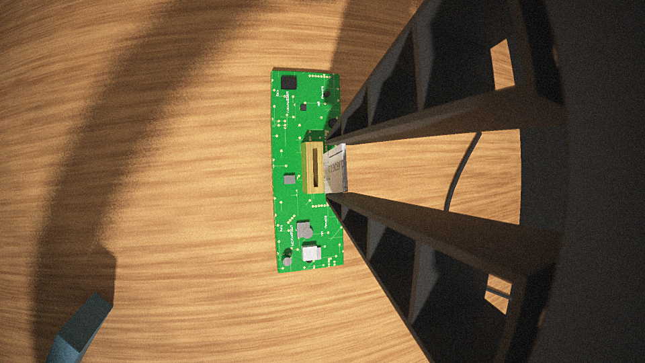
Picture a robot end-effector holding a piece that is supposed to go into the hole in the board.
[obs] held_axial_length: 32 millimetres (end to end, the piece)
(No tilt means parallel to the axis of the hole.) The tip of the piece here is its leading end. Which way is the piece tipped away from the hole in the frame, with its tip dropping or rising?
dropping
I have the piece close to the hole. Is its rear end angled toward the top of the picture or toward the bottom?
Top
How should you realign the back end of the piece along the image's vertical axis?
Tilt it down
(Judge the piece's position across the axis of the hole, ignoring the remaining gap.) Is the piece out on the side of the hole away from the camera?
Yes
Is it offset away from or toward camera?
Away
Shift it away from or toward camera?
Toward
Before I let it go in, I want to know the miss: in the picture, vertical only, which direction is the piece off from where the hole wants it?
Down
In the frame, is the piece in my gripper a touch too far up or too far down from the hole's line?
down
